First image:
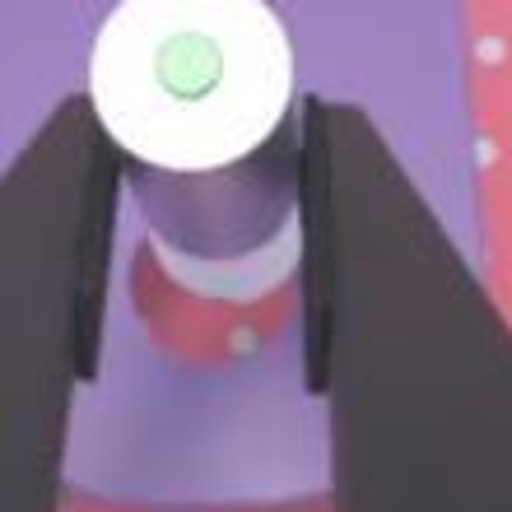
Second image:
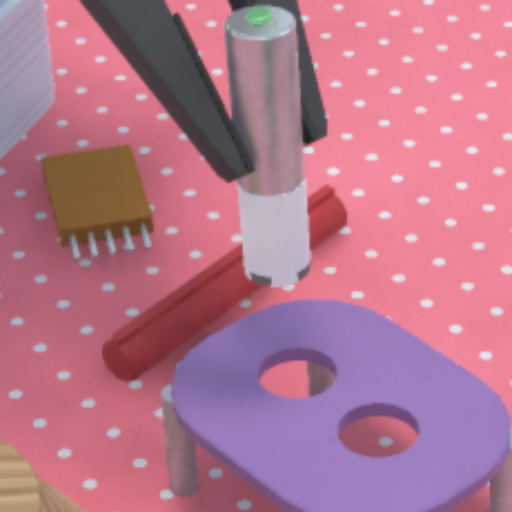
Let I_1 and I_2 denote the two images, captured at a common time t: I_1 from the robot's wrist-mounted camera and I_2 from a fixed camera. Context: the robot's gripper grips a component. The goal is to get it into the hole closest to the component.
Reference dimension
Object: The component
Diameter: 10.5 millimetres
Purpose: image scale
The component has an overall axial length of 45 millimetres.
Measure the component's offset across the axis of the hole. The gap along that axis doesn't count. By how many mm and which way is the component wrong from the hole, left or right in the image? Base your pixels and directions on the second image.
2.5 mm left
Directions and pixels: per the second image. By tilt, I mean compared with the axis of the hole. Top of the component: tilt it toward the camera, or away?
Toward
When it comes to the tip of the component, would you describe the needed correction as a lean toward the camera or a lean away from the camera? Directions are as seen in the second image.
Away
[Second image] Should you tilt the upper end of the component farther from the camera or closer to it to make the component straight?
closer
